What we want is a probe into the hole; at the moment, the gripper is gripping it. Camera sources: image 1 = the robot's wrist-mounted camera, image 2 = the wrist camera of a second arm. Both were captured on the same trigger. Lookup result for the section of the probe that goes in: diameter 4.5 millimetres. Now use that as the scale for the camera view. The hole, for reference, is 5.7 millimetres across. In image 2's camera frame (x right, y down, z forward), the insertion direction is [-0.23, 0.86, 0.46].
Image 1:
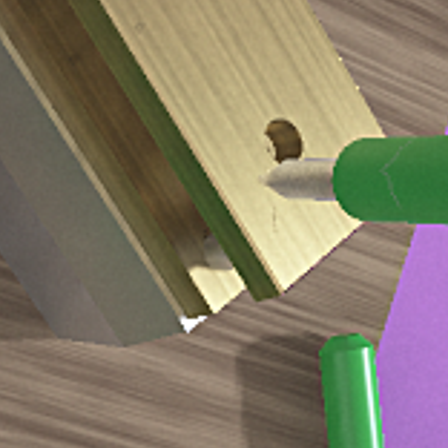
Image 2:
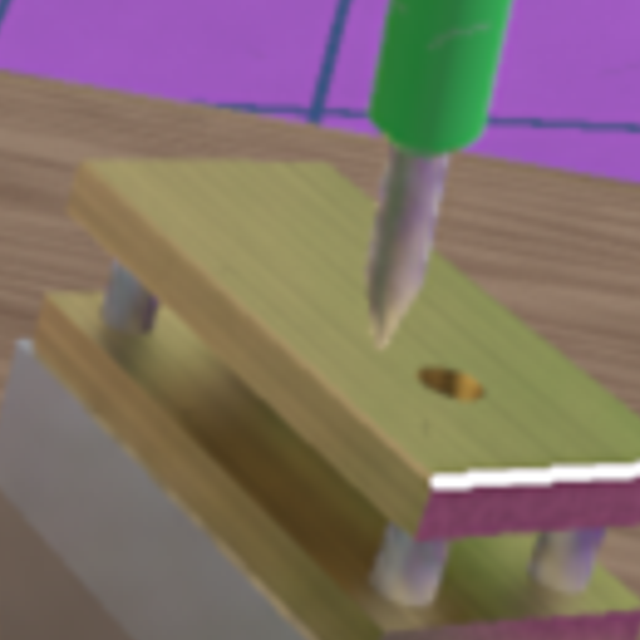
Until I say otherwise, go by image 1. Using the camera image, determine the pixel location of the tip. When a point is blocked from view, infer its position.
(259, 179)
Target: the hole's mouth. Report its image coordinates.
(283, 141)
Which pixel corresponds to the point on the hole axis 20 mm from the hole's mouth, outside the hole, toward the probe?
(397, 100)
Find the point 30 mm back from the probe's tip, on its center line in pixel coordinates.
(420, 179)
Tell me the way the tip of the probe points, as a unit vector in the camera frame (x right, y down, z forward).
[-0.68, 0.00, 0.74]
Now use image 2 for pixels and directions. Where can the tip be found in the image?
(379, 347)
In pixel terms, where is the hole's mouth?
(450, 383)
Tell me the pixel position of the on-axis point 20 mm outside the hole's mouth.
(526, 154)
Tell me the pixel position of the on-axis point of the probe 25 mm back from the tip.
(435, 72)
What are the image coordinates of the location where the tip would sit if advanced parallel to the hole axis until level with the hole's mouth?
(364, 393)
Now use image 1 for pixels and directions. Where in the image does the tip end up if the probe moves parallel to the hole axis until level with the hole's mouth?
(237, 186)
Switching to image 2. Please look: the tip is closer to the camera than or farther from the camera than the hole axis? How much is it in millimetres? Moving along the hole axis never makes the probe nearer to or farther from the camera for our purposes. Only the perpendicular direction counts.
closer, 6.9 mm
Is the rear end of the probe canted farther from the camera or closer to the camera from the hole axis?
closer
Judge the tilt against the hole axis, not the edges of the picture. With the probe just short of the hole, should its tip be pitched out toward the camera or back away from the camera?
Out toward the camera
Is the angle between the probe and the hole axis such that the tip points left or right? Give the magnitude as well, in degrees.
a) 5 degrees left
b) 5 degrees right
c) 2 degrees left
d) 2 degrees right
b
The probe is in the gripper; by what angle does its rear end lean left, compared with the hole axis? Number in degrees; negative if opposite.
+5
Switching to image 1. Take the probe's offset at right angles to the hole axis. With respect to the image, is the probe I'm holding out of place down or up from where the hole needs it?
down
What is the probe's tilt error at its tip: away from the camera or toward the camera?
The tip is off by 11° away from the camera.
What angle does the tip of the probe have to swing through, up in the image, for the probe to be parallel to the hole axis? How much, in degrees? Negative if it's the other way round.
-10
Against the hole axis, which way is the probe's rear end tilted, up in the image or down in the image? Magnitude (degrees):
down, 10 degrees
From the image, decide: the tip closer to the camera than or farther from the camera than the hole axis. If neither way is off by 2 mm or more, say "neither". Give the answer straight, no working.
closer
